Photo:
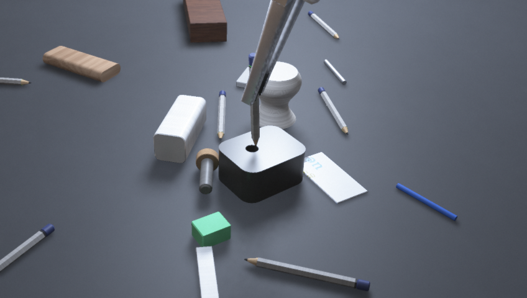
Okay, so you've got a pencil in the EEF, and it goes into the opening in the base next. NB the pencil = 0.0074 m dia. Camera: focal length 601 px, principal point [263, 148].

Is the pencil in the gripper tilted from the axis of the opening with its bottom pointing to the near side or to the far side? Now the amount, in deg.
Far side, 8°
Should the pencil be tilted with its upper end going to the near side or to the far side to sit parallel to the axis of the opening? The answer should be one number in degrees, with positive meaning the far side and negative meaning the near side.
8
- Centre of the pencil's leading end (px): [255, 146]
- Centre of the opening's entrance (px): [252, 148]
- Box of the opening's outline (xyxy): [245, 145, 258, 152]
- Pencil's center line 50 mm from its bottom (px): [254, 101]
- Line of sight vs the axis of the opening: 56°
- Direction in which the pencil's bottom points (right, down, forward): [0.01, 0.74, 0.67]
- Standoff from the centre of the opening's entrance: 0.003 m
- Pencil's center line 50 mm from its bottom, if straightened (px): [258, 97]
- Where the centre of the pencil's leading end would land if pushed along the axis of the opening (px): [255, 149]
